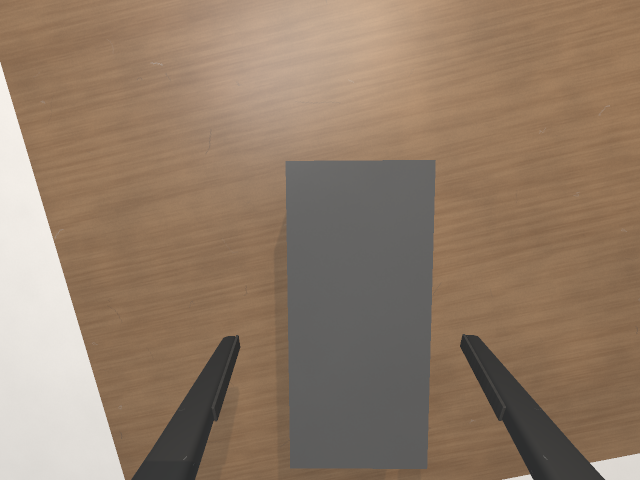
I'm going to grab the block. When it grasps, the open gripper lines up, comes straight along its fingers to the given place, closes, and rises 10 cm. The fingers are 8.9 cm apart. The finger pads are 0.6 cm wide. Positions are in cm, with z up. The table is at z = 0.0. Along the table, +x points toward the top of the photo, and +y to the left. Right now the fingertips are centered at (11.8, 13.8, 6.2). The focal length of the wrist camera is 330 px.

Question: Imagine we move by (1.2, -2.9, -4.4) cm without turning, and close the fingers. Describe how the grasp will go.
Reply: A finger hits the block on the way in.

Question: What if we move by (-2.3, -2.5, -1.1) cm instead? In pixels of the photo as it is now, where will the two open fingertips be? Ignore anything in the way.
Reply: (303, 380) and (505, 379)

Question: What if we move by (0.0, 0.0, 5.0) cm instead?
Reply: (188, 420) and (544, 420)

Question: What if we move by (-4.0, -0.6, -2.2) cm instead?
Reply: (266, 403) and (452, 402)

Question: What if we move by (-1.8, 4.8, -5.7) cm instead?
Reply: (183, 331) and (335, 330)
